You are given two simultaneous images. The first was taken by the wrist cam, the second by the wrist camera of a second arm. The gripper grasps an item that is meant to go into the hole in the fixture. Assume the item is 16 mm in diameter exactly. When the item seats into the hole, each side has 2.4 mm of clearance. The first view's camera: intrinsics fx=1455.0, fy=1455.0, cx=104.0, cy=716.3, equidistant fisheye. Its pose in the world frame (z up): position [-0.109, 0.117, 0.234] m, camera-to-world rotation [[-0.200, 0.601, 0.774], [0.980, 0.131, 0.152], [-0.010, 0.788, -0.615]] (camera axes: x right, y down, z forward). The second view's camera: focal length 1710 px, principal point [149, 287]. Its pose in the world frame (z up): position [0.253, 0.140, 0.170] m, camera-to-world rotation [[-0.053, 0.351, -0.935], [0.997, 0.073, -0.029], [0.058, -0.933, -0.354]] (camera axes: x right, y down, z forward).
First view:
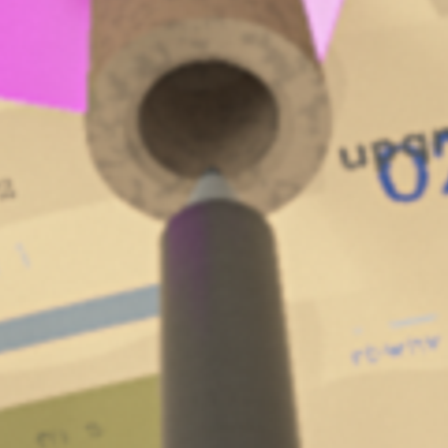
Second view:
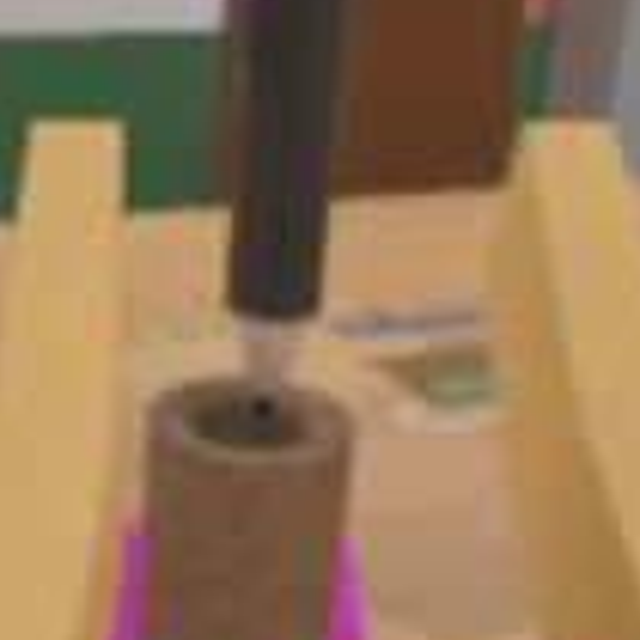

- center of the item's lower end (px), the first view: [212, 170]
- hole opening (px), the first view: [209, 127]
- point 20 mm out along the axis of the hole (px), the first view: [216, 199]
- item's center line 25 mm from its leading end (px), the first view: [219, 266]
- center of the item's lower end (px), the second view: [263, 419]
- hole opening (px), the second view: [252, 418]
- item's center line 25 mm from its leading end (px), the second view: [274, 279]
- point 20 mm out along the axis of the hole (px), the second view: [261, 308]
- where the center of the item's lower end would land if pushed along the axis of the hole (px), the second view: [262, 433]
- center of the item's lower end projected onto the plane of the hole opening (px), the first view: [211, 162]
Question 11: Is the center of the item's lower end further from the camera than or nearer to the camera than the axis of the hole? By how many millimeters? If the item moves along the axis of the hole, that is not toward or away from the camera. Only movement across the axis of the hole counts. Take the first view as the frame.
6 mm further
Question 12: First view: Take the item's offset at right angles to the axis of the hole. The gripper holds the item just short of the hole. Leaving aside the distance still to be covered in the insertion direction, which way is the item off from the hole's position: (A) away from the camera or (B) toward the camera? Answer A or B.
A
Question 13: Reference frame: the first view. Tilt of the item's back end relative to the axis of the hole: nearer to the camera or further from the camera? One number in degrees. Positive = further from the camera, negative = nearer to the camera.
-0.1
